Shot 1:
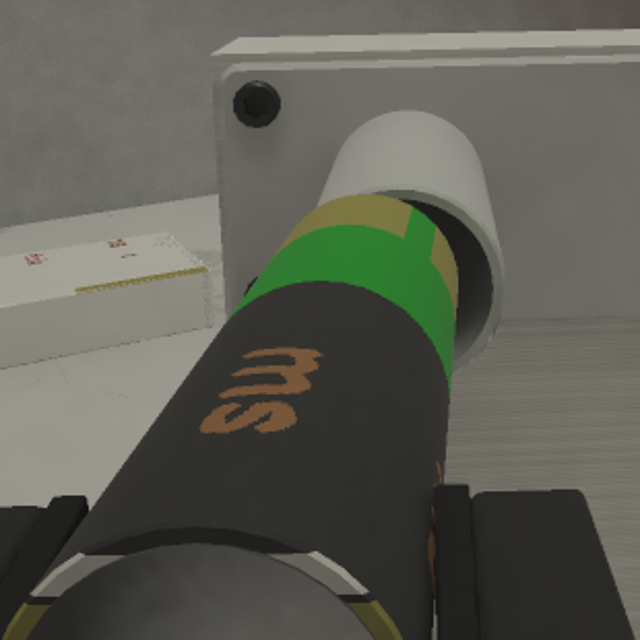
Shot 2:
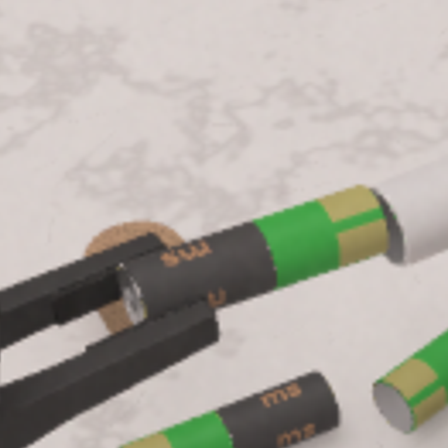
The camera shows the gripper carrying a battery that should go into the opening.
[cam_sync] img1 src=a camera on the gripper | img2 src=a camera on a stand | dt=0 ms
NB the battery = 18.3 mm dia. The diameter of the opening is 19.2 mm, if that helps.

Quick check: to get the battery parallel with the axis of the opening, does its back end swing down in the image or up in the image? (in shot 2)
down

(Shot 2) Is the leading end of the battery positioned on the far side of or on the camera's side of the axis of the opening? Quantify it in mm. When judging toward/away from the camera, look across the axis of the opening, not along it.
1.2 mm to the far side
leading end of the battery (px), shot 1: [367, 282]
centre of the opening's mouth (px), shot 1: [399, 290]
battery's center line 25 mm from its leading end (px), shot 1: [333, 374]
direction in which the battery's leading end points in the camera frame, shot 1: [0.00, -0.14, 0.99]
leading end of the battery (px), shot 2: [372, 218]
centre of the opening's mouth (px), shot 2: [385, 227]
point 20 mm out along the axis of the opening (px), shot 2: [314, 257]
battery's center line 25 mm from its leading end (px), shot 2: [281, 249]
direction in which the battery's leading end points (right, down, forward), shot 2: [0.93, -0.30, 0.22]
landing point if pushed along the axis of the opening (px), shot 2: [378, 216]
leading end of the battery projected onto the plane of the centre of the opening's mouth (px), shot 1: [368, 277]

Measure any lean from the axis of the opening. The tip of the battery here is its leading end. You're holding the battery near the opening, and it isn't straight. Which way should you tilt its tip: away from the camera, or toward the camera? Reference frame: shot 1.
toward

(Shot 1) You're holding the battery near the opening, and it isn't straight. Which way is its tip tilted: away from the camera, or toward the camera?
away
